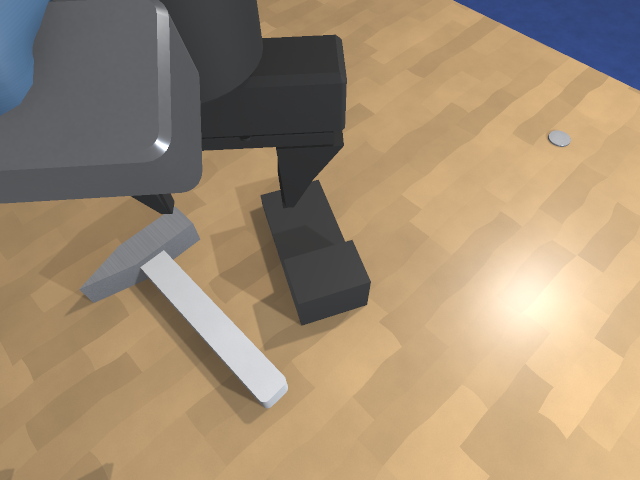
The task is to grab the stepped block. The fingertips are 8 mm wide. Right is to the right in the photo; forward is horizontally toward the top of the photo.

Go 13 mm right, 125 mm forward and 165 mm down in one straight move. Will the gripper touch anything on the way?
Yes
